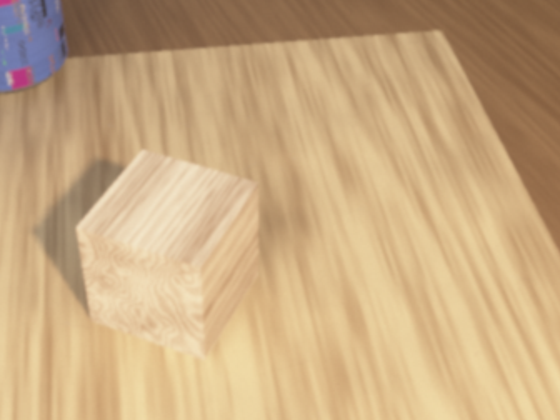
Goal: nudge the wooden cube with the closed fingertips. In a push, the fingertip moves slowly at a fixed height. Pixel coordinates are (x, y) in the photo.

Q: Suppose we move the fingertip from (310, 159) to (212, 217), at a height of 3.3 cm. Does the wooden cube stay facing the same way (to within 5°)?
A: Yes
